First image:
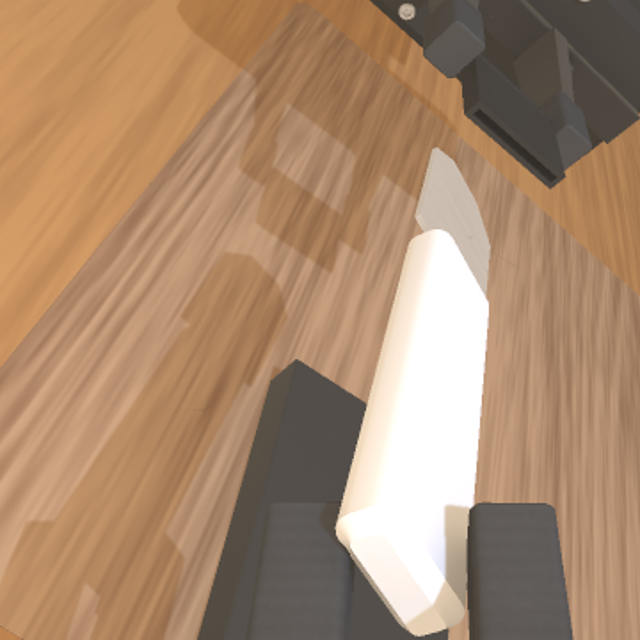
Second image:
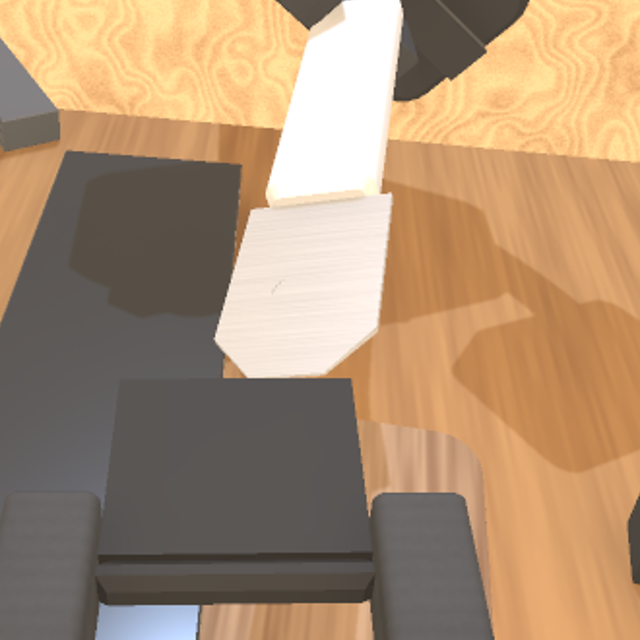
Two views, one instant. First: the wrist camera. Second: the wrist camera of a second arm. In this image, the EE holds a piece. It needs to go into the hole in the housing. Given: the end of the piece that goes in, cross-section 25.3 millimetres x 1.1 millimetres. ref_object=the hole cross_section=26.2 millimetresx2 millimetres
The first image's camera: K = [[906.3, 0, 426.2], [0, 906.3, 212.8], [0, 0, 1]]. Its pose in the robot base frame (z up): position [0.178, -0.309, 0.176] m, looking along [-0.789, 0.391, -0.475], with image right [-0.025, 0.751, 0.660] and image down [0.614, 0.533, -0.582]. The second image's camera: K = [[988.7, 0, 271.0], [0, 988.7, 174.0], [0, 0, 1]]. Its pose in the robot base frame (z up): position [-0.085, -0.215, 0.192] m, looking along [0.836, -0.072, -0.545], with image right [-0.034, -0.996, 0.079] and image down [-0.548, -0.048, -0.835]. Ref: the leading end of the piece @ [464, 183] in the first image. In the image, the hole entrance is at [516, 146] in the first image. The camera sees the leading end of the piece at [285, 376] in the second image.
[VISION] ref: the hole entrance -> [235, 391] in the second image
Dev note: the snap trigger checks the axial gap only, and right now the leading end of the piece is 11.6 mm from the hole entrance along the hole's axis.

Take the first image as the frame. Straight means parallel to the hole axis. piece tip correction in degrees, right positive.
-5
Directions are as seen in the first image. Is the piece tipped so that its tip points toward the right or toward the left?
Its tip points toward the right.
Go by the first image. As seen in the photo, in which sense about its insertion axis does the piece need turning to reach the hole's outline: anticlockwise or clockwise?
anticlockwise
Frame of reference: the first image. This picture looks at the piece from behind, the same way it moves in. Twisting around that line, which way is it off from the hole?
Clockwise.
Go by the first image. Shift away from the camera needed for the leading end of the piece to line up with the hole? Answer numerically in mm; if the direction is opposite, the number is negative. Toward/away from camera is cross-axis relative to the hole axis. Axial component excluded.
0
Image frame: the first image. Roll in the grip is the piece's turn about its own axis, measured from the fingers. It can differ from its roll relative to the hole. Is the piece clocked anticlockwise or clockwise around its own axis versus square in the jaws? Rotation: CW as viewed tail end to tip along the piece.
Anticlockwise
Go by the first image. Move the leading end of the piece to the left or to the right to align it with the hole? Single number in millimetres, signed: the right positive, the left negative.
12
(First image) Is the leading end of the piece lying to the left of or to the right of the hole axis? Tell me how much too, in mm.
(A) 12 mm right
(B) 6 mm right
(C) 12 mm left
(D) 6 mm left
C
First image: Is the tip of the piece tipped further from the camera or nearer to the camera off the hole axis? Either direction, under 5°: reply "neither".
Further
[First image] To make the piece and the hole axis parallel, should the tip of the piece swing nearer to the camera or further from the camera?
Nearer
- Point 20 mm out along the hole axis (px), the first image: [524, 197]
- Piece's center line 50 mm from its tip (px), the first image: [444, 304]
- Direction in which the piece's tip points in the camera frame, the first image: [0.10, -0.44, 0.89]
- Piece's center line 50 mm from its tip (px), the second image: [328, 166]
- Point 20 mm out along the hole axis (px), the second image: [235, 285]
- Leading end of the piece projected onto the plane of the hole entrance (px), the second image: [289, 442]
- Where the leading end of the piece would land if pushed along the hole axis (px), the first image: [462, 154]
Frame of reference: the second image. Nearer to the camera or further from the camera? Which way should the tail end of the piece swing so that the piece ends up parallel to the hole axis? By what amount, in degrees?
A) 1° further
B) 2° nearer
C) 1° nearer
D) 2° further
D
